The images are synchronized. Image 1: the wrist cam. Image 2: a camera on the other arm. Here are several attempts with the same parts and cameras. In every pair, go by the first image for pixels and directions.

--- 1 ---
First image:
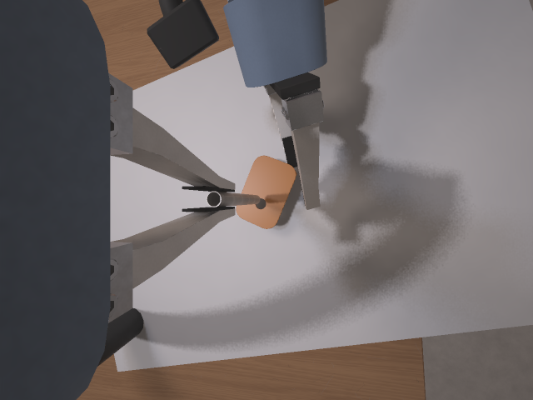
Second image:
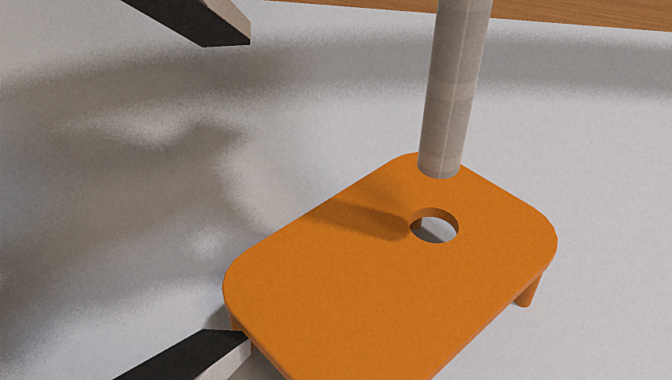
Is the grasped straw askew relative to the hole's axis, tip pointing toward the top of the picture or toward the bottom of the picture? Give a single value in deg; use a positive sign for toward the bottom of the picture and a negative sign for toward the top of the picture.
0

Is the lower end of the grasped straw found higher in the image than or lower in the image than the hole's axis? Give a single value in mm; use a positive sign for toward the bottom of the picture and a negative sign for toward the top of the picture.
-5.1

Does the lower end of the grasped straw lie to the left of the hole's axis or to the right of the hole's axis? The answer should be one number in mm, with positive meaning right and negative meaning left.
0.4

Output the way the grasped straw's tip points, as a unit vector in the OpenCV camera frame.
[0.20, 0.00, 0.98]

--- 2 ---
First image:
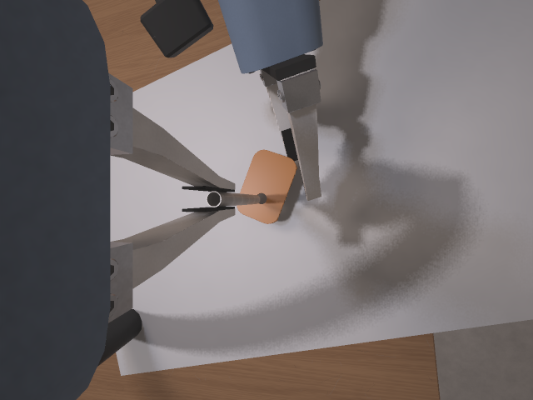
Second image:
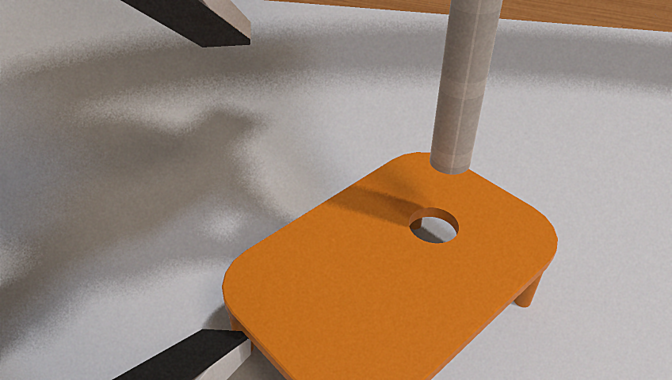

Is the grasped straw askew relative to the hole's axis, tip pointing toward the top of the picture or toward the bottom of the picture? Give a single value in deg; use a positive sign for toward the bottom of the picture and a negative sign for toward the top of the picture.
-1

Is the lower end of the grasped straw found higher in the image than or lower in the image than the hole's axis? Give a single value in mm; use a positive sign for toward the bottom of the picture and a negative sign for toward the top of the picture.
1.5

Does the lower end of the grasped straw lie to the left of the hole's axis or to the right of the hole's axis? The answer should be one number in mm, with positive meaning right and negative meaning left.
-0.9

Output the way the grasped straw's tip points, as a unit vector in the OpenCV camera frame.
[0.20, 0.00, 0.98]

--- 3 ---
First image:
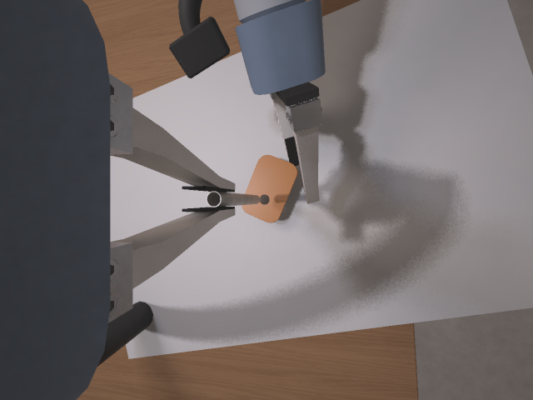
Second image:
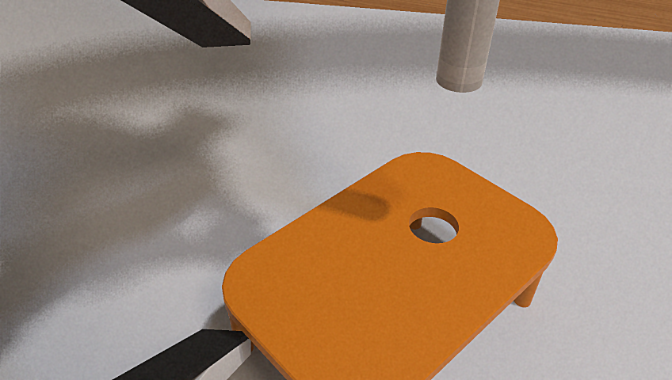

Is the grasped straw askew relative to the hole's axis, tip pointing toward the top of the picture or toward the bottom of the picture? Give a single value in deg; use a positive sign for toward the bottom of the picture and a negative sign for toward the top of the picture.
0

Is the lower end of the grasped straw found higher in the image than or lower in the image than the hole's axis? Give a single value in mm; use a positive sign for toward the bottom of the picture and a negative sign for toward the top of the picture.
0.0

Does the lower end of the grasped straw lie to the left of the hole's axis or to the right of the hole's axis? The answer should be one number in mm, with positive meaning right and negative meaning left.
0.0

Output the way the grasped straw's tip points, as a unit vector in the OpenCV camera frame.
[0.20, 0.00, 0.98]

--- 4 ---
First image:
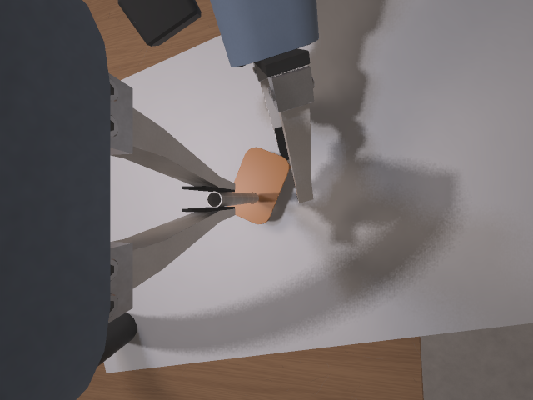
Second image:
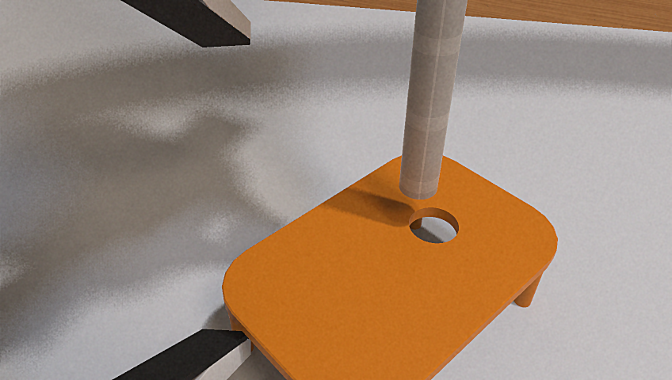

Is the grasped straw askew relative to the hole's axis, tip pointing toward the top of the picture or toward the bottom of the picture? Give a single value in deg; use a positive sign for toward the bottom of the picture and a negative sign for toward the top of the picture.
-1

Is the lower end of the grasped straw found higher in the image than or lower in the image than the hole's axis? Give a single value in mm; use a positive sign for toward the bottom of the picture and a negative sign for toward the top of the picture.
0.0

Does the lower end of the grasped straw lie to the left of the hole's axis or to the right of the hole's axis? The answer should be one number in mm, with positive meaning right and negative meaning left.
5.6

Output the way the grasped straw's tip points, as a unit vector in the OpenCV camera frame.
[0.18, -0.02, 0.98]

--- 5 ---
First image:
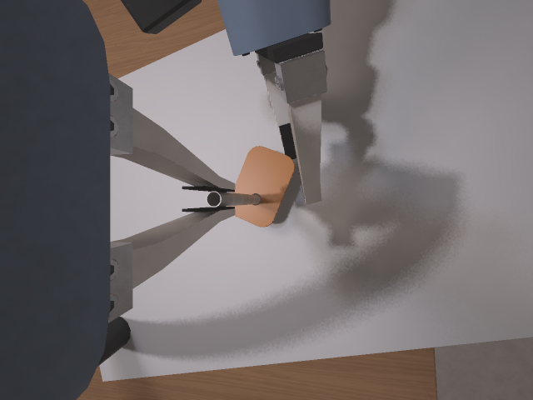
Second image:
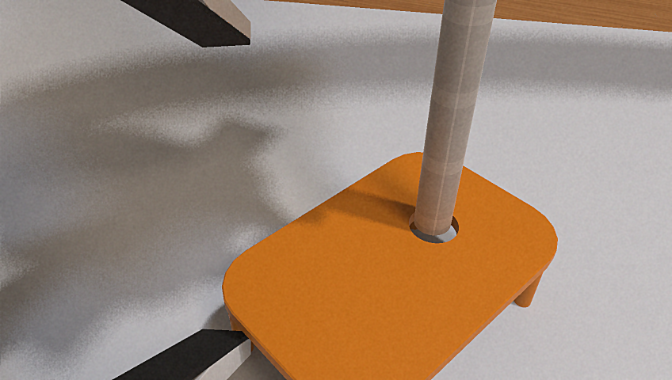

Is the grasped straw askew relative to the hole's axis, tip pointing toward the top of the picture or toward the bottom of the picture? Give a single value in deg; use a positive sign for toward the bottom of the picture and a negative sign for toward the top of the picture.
0

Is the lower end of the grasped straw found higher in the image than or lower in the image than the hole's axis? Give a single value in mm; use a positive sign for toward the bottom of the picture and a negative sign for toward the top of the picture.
0.2

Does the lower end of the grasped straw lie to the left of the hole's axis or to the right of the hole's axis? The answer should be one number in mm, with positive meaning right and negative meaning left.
0.5

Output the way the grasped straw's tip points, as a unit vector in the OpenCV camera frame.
[0.20, 0.00, 0.98]

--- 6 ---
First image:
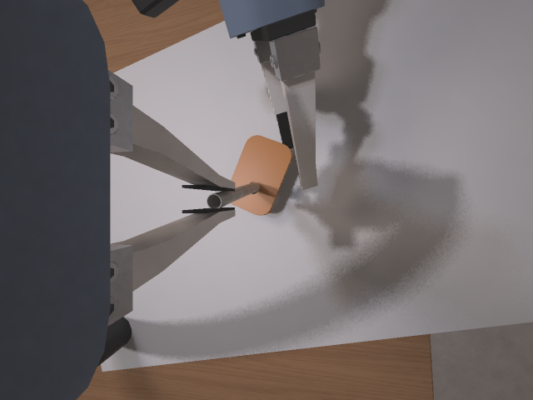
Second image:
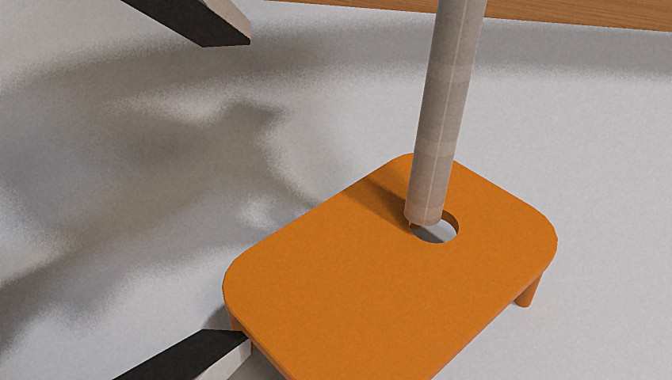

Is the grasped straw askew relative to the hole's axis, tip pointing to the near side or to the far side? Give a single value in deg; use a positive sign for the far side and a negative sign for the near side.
2

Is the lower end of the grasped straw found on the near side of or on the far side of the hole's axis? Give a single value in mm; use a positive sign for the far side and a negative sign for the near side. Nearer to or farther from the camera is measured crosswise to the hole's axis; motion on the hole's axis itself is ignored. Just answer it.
-2.9

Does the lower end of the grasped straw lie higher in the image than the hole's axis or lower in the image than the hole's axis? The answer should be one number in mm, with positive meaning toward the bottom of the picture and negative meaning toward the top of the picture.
-1.8

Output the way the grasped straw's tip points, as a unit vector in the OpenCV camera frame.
[0.19, -0.15, 0.97]
